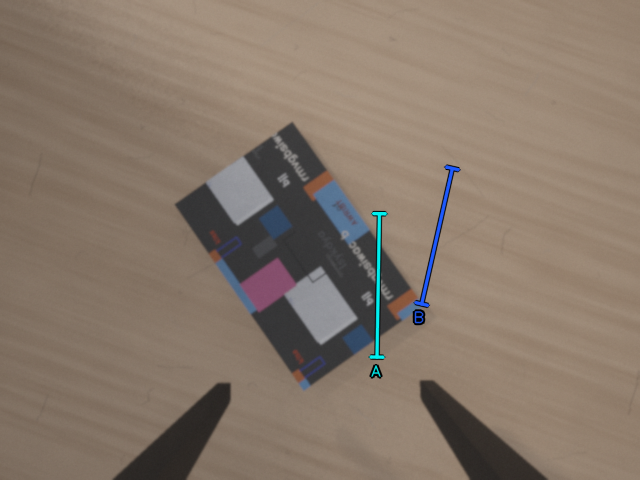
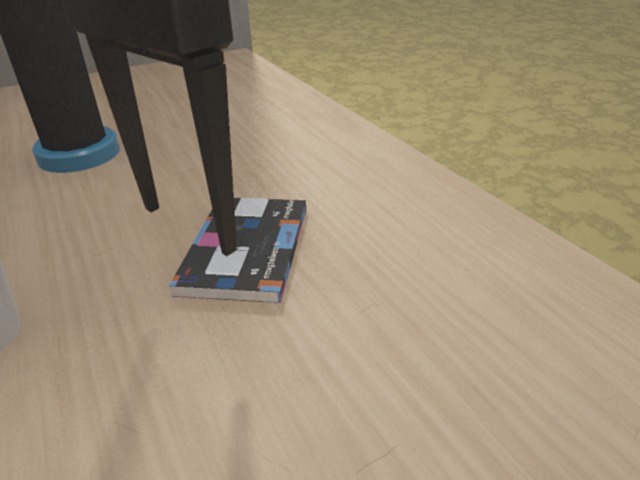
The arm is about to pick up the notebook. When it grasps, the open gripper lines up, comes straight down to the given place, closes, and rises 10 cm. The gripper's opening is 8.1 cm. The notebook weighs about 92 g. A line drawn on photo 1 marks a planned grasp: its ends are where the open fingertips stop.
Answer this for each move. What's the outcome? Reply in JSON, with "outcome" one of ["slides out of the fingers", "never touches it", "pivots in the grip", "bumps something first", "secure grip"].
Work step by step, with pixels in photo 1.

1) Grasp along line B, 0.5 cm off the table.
Open fingertips: (421, 303) and (452, 168)
Way in: a finger hits the notebook at (423, 305).
Answer: {"outcome": "bumps something first"}
